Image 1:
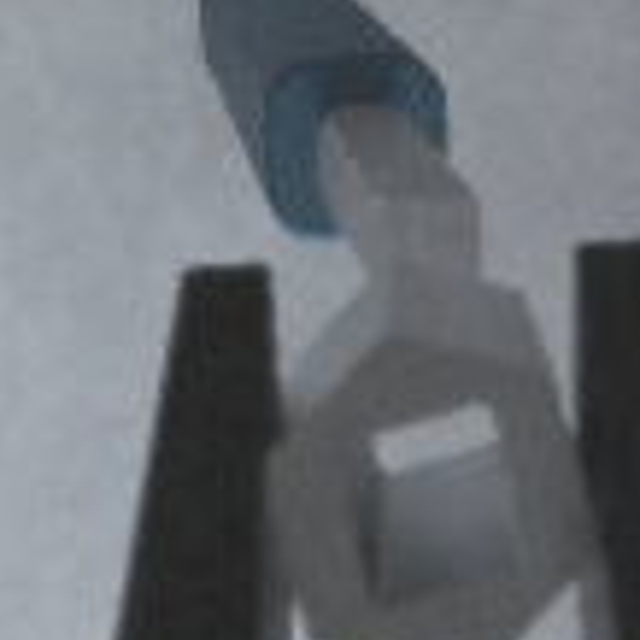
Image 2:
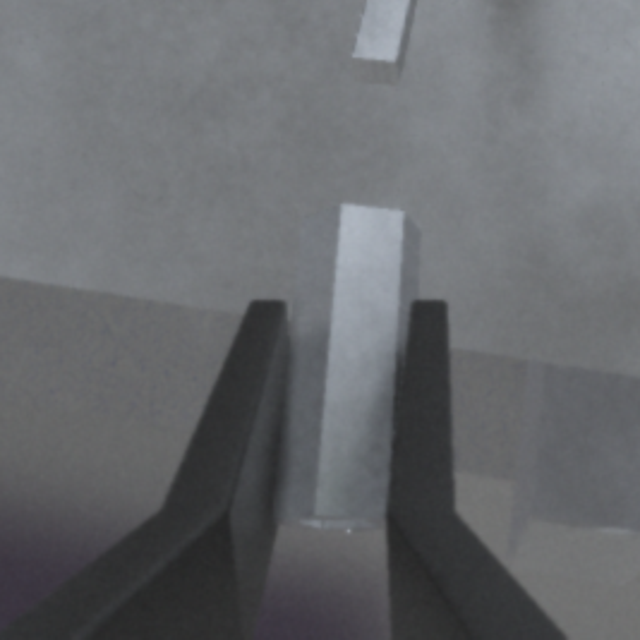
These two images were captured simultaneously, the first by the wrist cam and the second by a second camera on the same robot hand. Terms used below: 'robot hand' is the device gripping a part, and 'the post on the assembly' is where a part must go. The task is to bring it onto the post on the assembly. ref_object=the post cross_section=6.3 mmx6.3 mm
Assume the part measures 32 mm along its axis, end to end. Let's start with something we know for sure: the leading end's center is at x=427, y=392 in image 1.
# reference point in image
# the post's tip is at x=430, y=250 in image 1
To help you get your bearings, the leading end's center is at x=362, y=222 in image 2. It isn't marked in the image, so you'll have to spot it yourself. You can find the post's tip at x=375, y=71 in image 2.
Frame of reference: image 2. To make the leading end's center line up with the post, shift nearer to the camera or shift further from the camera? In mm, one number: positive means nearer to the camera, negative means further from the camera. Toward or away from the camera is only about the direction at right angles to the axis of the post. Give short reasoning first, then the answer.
Image 2: leading end at x=362, y=222, post at x=375, y=71
Image 1: leading end at x=427, y=392, post at x=430, y=250
Let g be the gap along the axis, d the offset away from image 2's camera, and s the offset to the right in image 2
s ≈ 2.7 mm
In image 2 it looks 18.0 mm out along the axis: 0.86 g + 0.51 d - 0.01 s = 18.0
In image 1 it looks 5.8 mm out along the axis: 0.22 g - 0.7 d - 0.68 s = 5.8
Solving: g = 23.1 mm, d = -3.6 mm
Answer: -3.6
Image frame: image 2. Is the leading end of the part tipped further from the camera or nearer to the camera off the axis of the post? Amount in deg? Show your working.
If it were straight, the part would be seen about 66° from end-on
It's seen about 71° from end-on
Its rear end leans 71 - 66 = 5° further from the camera, so its leading end points nearer to the camera
Answer: 5 degrees nearer
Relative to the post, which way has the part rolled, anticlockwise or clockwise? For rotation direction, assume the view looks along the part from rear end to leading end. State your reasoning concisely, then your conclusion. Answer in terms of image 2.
Across its leading end, its midline runs from x=313, y=226 to x=412, y=218
Matched to the post, that would run from x=310, y=222 to x=415, y=222
So it's rolled about 13° anticlockwise
Answer: anticlockwise
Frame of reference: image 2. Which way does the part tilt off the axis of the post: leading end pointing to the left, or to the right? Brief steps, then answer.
Leading end at x=362, y=222
30 mm back along its center line: x=341, y=501
If it were straight, that would be at x=303, y=493
The difference has a component of 39.5 px to the right
At about 9.56 px/mm, that's 39.5 / 9.56 = 4.1 mm
Its rear end leans asin(4.1 / 30) = 8° that way, so its leading end points to the left
Answer: left
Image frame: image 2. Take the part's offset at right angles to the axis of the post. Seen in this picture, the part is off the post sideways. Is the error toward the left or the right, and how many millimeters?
Toward the right, 2.7 mm
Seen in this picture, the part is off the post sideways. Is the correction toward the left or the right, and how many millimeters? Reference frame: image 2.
Toward the left, 2.7 mm
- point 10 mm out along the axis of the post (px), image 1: x=453, y=282
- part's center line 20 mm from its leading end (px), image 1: x=430, y=456
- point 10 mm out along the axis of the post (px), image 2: x=360, y=136
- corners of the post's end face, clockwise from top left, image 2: x=350, y=56, x=396, y=61, x=399, y=86, x=354, y=81
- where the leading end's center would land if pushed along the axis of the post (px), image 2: x=397, y=62
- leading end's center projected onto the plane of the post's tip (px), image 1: x=378, y=303
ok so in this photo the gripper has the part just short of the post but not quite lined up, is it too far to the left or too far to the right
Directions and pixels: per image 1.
too far to the left
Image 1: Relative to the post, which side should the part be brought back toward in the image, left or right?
Right
